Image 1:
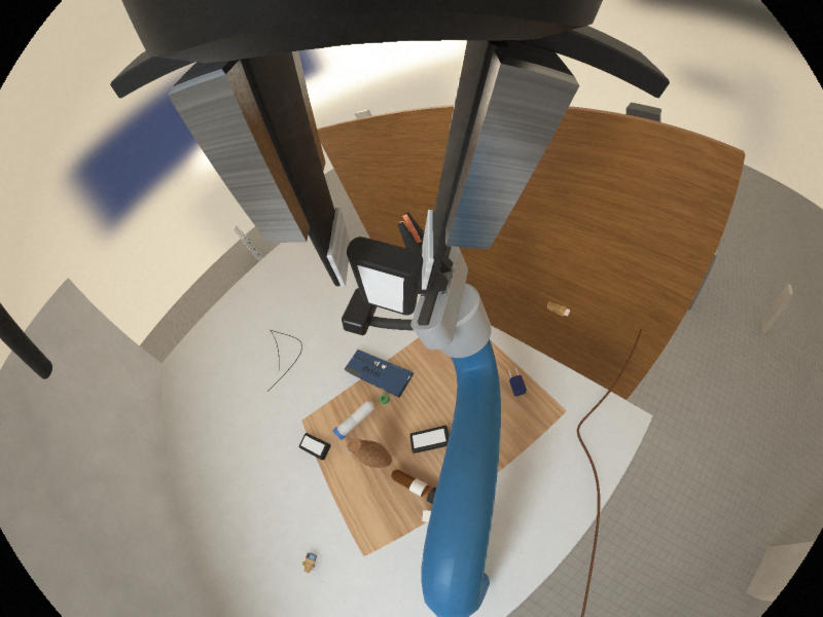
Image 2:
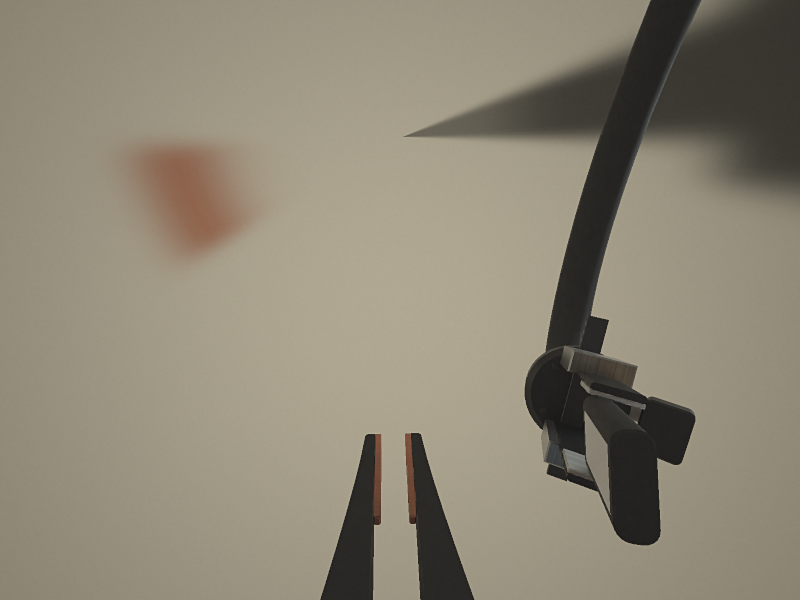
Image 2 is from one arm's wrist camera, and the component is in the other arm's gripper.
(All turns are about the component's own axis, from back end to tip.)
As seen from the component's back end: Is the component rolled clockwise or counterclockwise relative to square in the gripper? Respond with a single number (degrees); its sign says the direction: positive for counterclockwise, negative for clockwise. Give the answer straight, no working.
-15
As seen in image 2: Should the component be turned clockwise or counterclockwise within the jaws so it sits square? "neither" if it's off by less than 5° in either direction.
clockwise
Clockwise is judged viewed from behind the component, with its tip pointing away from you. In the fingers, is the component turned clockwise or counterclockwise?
clockwise
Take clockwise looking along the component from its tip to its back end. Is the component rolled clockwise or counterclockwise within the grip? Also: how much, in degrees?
counterclockwise, 15°
